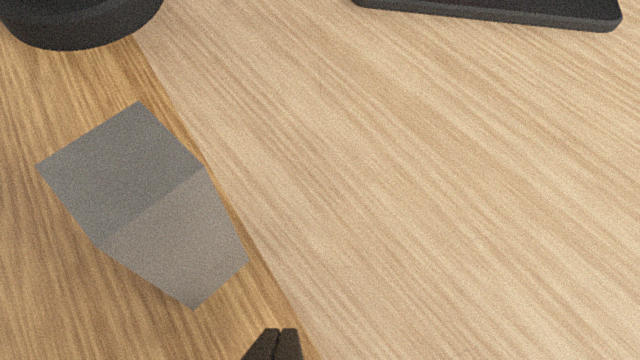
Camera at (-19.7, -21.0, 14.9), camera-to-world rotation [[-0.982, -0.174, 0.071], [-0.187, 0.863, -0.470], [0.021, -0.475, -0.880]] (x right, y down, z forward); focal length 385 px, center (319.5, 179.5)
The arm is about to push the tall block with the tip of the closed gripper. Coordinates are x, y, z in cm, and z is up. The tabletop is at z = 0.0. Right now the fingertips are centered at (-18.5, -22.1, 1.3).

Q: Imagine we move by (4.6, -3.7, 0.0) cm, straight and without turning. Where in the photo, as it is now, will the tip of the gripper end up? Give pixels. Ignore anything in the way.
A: (186, 216)

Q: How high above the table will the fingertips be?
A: 1.3 cm

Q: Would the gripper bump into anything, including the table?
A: Yes.
